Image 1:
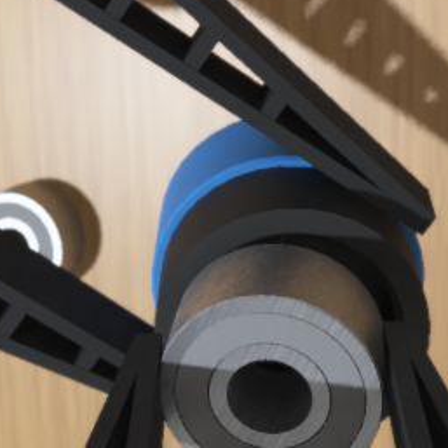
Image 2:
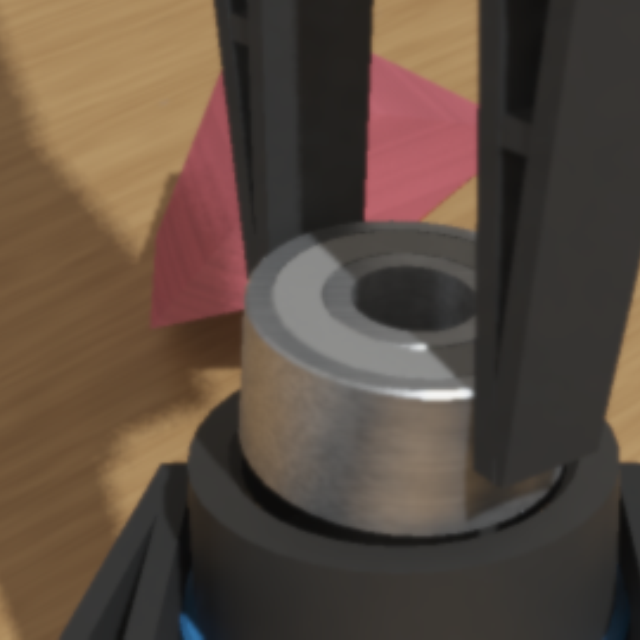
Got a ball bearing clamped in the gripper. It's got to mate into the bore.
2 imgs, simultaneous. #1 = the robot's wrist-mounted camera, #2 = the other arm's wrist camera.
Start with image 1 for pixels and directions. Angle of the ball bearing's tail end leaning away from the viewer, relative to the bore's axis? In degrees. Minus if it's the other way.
0
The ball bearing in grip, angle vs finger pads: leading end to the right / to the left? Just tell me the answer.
Right
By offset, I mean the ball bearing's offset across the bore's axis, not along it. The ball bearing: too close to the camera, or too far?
Too close
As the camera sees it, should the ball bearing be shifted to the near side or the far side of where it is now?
the far side
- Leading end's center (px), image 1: [279, 338]
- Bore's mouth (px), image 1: [292, 334]
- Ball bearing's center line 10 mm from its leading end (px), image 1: [272, 379]
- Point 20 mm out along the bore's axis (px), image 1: [299, 419]
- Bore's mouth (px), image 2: [403, 445]
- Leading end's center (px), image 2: [402, 428]
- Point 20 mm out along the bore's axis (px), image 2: [401, 248]
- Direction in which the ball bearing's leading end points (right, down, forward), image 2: [-0.08, 0.92, 0.37]
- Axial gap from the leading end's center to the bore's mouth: 3.2 mm
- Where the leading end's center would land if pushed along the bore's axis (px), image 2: [402, 459]
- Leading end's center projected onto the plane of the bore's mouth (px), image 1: [278, 325]
